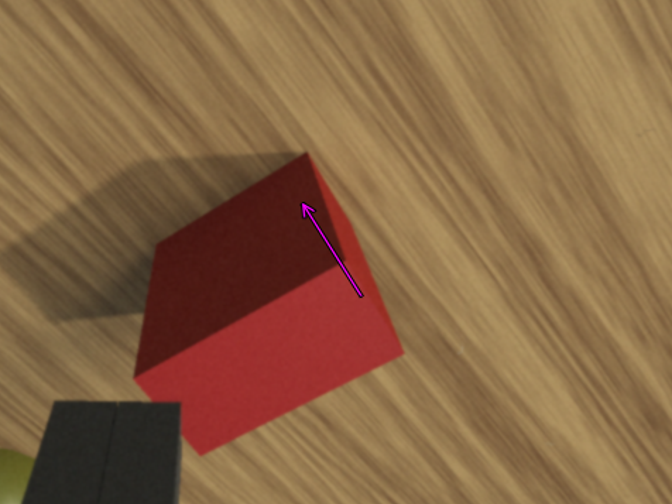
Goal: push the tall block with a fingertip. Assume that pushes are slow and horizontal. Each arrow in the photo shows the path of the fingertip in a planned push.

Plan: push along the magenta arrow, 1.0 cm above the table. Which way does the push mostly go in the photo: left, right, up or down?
up

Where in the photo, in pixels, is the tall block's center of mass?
(258, 289)

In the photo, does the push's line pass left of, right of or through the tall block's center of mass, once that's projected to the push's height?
Right of it

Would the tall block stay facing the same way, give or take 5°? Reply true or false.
false
